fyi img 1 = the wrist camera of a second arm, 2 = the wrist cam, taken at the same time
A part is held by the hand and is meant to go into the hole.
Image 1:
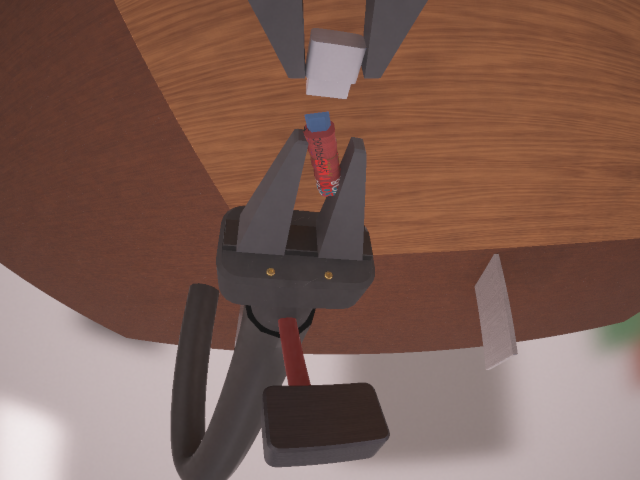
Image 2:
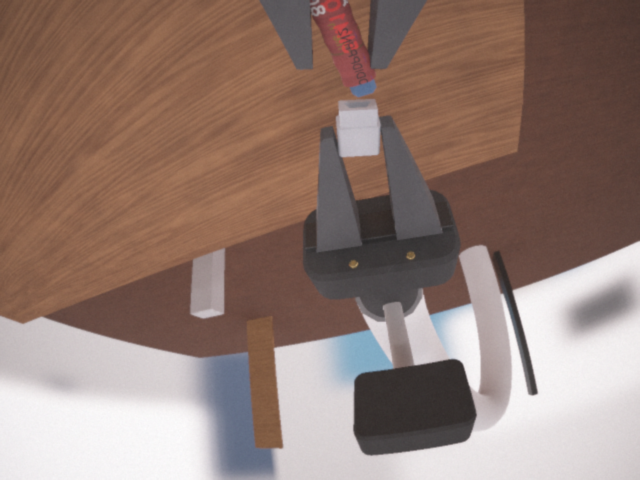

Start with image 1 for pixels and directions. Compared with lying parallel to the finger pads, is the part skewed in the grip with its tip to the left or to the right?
Left

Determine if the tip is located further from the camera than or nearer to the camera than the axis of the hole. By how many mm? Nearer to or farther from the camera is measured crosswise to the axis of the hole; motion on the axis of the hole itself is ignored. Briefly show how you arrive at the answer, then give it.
Image 1: tip at (316, 115), hole at (326, 90)
Image 2: tip at (365, 93), hole at (357, 104)
Let g be the gap along the axis, d the offset away from image 1's camera, and s the offset to the right in image 1
s ≈ -1.7 mm
In image 1 it looks 10.6 mm out along the axis: 0.81 g - 0.58 d = 10.6
In image 2 it looks 4.7 mm out along the axis: 0.84 g + 0.53 d - 0.13 s = 4.7
Solving: g = 9.0 mm, d = -5.8 mm
So: 5.8 mm nearer

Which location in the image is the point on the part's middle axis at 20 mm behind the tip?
(323, 149)

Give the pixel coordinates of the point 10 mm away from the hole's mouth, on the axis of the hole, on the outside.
(322, 109)

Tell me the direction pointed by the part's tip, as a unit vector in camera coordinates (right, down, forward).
[-0.13, -0.45, -0.88]

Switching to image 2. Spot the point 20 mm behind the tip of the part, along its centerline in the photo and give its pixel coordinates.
(347, 49)

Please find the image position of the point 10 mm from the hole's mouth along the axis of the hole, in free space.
(357, 84)

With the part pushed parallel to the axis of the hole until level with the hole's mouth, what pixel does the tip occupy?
(365, 111)

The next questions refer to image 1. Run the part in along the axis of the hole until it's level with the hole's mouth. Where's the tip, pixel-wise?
(320, 98)

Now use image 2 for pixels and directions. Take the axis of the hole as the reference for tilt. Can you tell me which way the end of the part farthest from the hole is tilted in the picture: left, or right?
Left
